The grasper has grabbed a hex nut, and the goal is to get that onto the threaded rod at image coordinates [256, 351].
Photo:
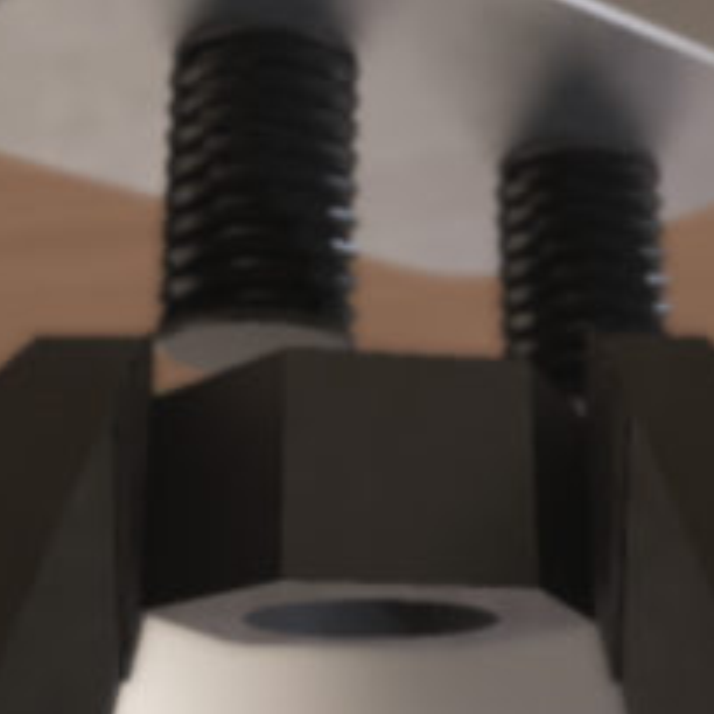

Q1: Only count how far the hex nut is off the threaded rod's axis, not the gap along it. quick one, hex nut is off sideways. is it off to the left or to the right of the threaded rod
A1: to the right
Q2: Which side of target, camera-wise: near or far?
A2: Near.
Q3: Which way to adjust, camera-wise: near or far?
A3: Far.
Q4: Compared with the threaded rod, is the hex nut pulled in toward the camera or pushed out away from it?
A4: Pulled in
